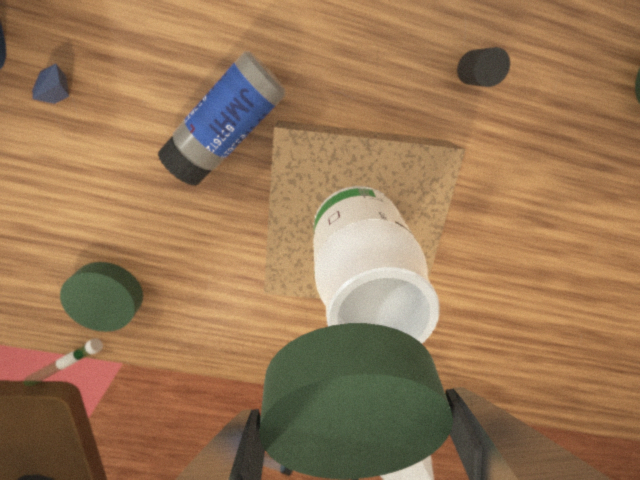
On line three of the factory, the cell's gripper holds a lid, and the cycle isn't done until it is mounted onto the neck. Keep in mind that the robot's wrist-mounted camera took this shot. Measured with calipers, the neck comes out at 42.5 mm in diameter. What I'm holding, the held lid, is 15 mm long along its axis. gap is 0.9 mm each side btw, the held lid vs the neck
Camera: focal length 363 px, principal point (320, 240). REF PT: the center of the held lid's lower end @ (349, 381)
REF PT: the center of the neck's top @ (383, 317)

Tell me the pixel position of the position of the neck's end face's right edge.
(437, 306)
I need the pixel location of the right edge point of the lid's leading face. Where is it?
(434, 367)
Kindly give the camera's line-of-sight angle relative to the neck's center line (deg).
39°
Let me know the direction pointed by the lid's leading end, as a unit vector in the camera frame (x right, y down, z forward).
[-0.04, -0.55, 0.83]
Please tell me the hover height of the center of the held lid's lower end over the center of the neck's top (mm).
33.5 mm
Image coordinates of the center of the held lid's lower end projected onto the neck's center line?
(405, 389)
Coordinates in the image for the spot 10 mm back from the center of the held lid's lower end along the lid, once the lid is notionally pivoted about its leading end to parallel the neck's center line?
(353, 411)
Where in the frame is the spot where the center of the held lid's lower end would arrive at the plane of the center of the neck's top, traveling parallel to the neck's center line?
(340, 310)
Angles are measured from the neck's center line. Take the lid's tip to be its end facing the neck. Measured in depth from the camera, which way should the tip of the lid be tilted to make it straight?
Away from the camera
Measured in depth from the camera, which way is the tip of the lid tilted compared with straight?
Toward the camera
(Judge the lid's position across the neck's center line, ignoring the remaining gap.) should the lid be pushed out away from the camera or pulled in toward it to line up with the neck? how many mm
pushed out away from the camera, 7.2 mm
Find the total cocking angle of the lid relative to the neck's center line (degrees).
8°
